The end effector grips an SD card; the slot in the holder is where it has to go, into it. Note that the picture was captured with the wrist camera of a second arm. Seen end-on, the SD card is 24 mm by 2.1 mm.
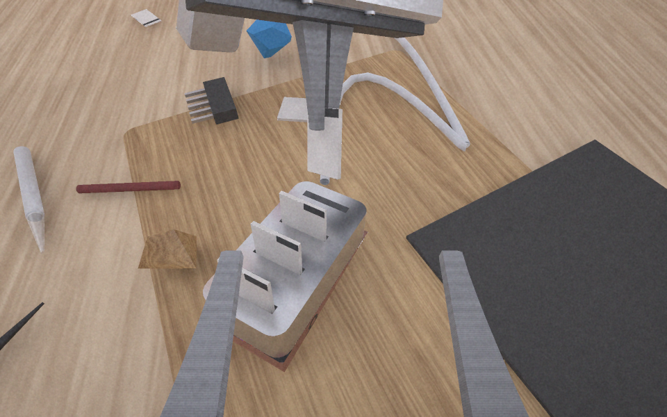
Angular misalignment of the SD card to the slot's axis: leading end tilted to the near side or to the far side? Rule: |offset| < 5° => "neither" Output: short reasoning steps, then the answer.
If it were straight, the SD card would be seen about 48° from end-on
It's seen about 78° from end-on
Its rear end leans 78 - 48 = 30° to the far side, so its leading end points to the near side
Answer: Near side
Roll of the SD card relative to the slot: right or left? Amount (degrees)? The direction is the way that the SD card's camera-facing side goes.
Left, 23°
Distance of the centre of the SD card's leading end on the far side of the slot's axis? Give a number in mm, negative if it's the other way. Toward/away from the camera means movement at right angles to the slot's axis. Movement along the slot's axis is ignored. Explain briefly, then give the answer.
Leading end at [323, 174], slot at [325, 201]
Gap along the axis ≈ 16.9 mm
Pushed straight in, it lands at [323, 199]
Its miss has a component of 2.3 px to the far side
Scale that way ≈ 1.37 px/mm
Offset = 2.3 / 1.37 = 1.7 mm
Answer: 1.7
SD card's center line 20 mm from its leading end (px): [323, 133]
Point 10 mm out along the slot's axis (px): [325, 187]
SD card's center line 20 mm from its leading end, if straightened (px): [323, 142]
